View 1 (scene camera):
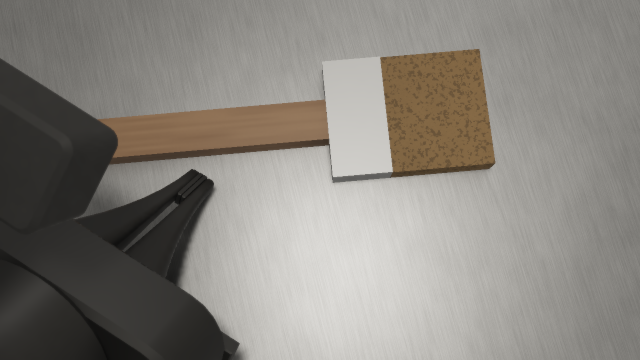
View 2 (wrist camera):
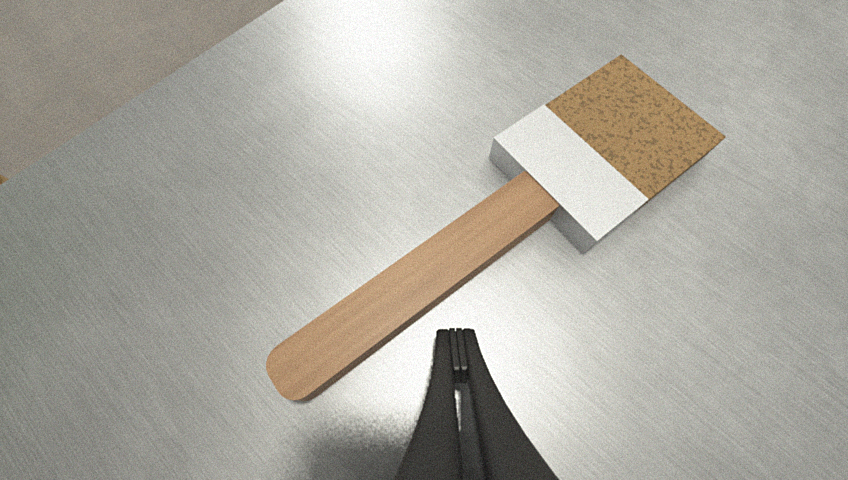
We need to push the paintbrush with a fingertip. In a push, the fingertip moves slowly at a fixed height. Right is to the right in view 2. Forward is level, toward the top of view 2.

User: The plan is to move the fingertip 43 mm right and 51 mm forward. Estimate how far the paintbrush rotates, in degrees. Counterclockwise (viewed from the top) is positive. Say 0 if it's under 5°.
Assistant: 0

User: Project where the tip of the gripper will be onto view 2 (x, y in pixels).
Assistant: (568, 194)
